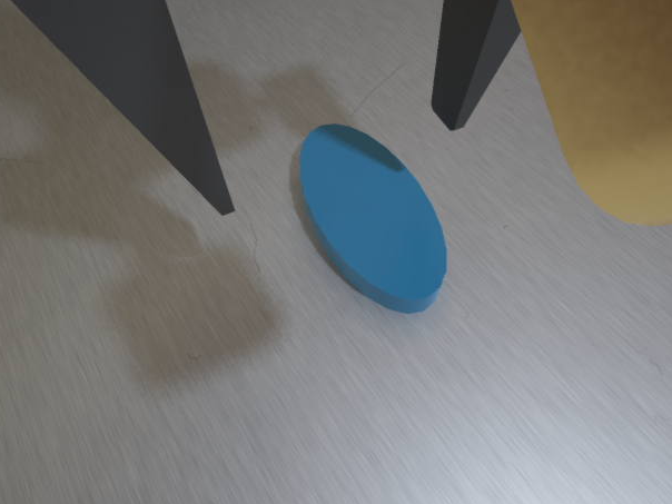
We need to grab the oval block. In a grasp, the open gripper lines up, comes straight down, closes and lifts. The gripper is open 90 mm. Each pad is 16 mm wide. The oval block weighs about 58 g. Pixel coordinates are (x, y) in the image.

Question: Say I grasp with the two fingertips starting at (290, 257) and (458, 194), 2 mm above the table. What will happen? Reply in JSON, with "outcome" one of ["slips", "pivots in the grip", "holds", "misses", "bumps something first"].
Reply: {"outcome": "holds"}
